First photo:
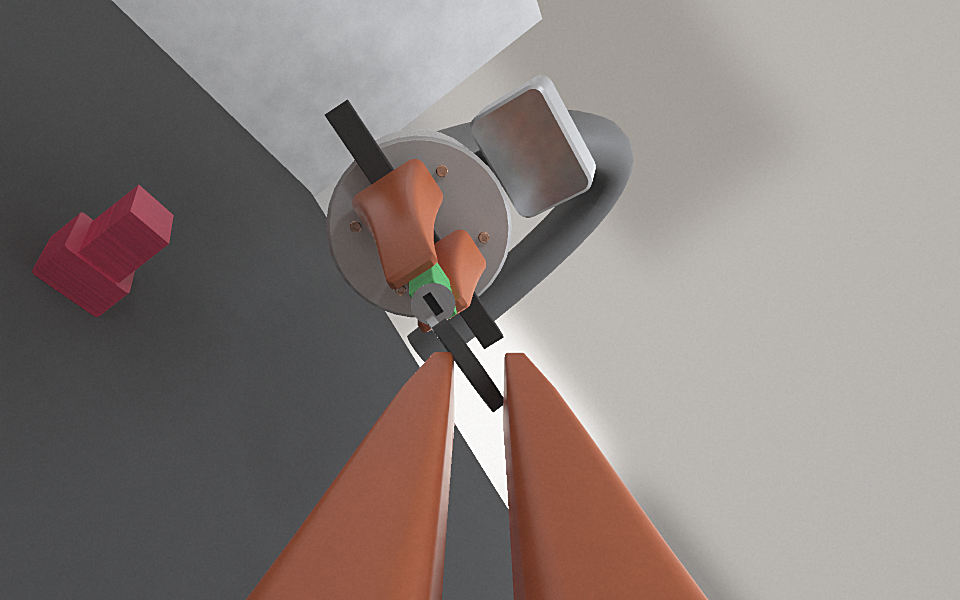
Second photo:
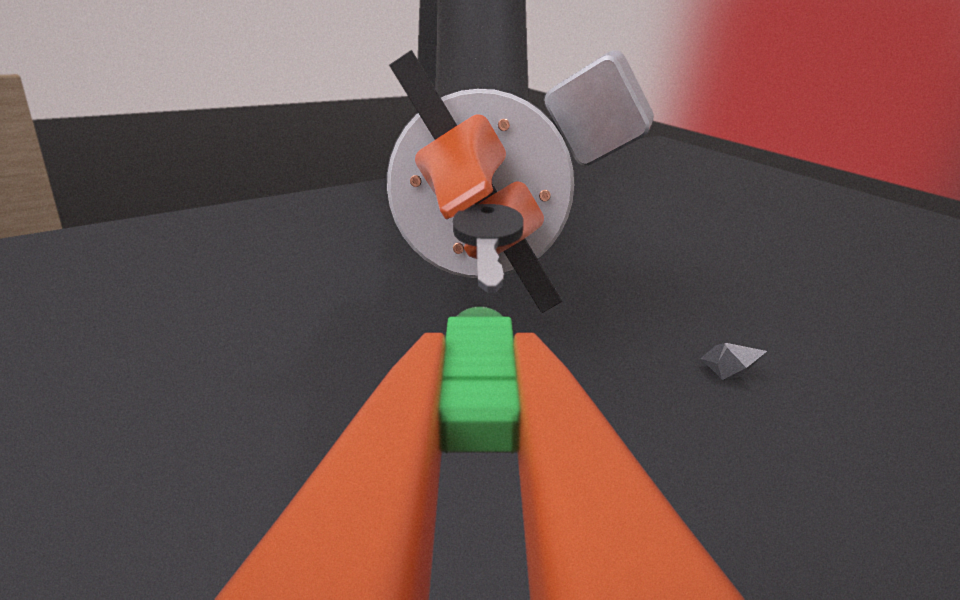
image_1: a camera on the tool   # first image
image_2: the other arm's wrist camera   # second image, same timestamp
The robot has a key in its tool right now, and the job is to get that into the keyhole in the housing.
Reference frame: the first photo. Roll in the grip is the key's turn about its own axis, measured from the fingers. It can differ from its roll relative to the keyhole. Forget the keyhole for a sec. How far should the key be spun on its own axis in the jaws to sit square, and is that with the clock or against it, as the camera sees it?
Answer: 33 degrees with the clock
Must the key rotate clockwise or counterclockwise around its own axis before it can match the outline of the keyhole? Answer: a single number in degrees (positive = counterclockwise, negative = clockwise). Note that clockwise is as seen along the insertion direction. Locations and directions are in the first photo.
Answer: 0
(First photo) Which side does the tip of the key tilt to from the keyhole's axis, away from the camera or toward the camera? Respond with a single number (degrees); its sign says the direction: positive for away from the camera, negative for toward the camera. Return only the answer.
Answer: 5
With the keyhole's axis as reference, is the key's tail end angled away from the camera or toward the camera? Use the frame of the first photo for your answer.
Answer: Toward
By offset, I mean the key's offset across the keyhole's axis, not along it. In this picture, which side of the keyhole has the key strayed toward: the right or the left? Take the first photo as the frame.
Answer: It has strayed toward the left.
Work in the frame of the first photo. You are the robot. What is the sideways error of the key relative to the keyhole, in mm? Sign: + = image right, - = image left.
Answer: -1 mm
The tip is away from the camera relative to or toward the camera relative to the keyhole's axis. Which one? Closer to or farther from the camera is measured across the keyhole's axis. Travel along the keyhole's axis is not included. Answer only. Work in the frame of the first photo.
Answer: Toward
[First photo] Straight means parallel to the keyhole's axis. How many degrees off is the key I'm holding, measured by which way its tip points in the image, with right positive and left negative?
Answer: -11°
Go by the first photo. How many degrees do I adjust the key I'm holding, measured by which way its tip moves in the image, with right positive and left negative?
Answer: 11°
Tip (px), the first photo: (432, 323)
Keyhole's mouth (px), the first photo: (433, 304)
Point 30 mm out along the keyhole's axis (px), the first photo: (438, 346)
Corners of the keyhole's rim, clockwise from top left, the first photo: (422, 296), (430, 291), (443, 311), (435, 316)
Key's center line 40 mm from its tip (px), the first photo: (481, 380)
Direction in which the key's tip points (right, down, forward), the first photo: [-0.29, -0.22, 0.93]
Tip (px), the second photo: (491, 289)
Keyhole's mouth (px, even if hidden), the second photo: (479, 334)
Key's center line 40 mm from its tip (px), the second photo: (487, 210)
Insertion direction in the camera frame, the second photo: [0.00, 0.41, -0.91]
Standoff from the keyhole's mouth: 22 mm
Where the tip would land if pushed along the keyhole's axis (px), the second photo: (493, 332)
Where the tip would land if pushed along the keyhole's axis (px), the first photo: (429, 295)
